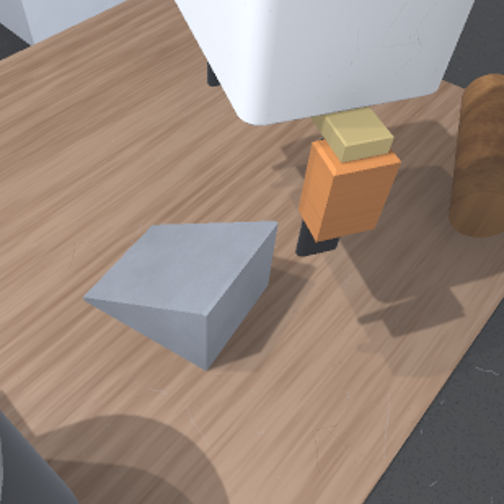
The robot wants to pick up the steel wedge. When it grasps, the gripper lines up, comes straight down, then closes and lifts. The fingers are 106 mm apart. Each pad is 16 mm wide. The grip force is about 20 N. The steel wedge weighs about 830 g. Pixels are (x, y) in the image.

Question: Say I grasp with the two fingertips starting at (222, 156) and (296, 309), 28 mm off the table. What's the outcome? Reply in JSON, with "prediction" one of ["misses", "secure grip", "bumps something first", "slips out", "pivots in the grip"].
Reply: {"prediction": "slips out"}
